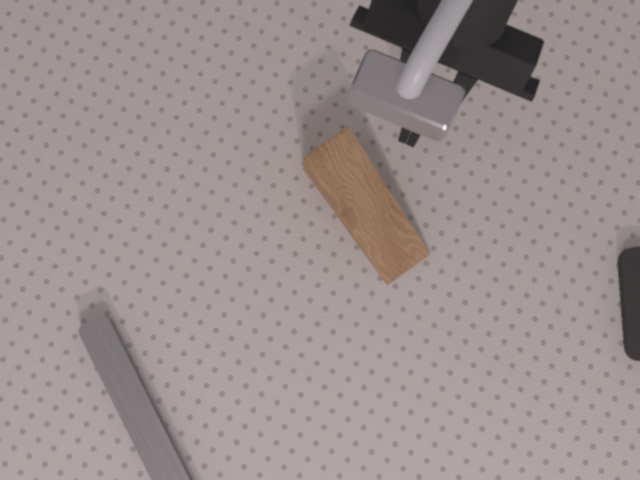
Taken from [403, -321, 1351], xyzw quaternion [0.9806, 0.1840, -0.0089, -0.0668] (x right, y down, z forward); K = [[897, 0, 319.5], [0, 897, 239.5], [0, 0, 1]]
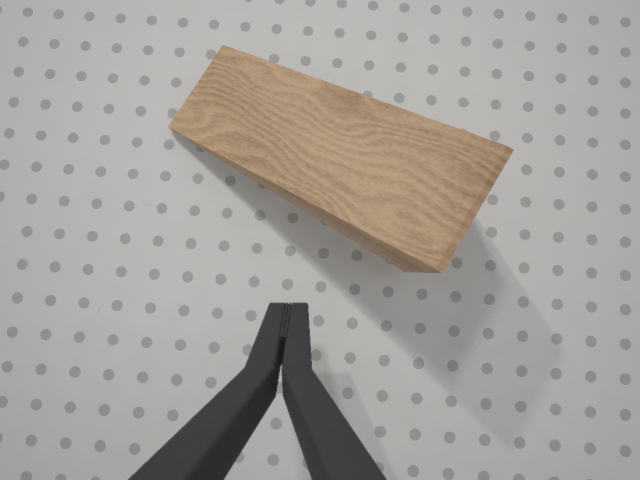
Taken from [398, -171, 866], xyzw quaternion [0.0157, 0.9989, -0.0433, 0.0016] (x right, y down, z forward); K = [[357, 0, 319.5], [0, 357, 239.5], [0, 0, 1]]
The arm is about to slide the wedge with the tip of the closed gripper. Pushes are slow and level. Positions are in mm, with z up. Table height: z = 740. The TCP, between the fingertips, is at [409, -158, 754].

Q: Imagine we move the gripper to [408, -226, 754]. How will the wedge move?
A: It slides, and turns clockwise by about 35° (seen from above).

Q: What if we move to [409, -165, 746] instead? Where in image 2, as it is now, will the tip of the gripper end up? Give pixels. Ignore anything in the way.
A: [290, 289]

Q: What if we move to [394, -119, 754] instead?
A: [341, 444]
